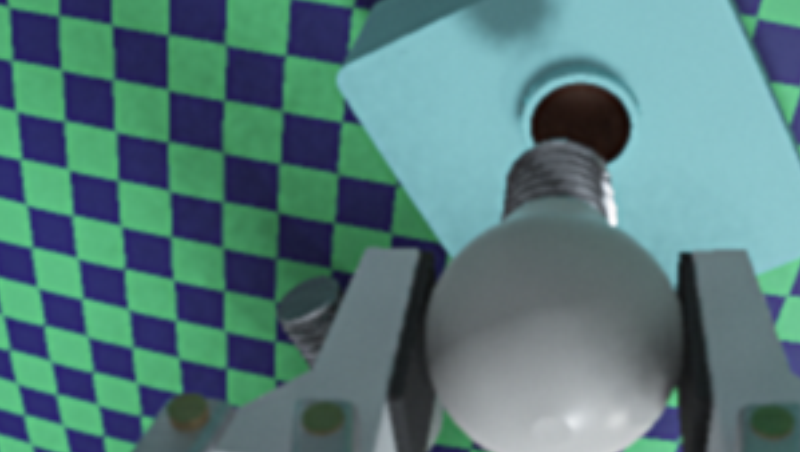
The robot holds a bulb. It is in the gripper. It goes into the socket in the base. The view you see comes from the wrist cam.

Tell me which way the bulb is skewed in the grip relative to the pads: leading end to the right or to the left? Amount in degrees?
1° left

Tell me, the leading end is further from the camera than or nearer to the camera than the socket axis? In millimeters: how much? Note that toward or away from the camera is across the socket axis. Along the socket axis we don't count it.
3 mm nearer

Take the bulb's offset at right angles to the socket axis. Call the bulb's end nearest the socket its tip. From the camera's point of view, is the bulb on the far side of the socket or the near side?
The near side

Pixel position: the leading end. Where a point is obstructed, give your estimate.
(558, 184)

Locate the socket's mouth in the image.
(580, 128)

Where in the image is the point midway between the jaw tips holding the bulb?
(556, 301)

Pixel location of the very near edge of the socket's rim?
(582, 81)

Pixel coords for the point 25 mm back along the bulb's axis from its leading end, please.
(556, 282)

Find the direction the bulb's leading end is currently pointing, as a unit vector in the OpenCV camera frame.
[-0.01, -0.46, 0.89]

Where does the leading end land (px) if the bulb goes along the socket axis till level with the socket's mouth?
(562, 110)

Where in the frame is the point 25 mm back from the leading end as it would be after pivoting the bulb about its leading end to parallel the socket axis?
(554, 283)
